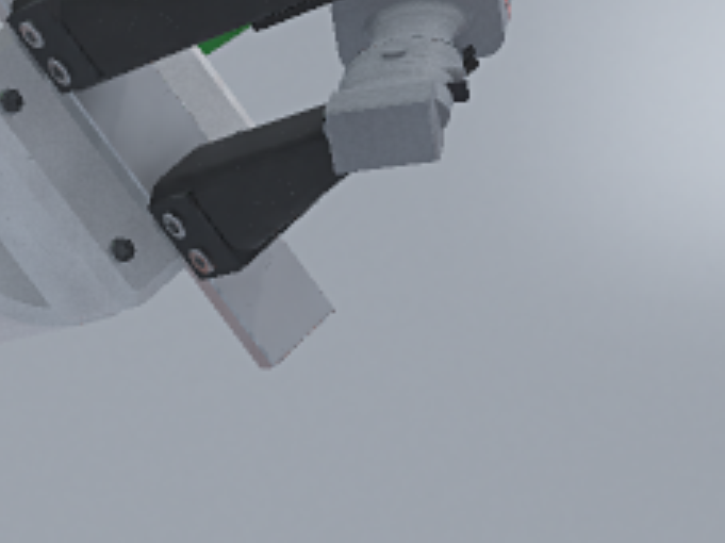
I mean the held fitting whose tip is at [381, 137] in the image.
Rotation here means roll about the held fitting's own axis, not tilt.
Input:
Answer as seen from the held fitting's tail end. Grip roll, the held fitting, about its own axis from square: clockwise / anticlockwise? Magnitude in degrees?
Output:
26° anticlockwise
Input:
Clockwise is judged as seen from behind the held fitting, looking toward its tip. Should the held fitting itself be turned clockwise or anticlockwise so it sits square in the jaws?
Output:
clockwise
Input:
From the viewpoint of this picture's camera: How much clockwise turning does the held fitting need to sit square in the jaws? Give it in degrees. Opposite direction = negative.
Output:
-26
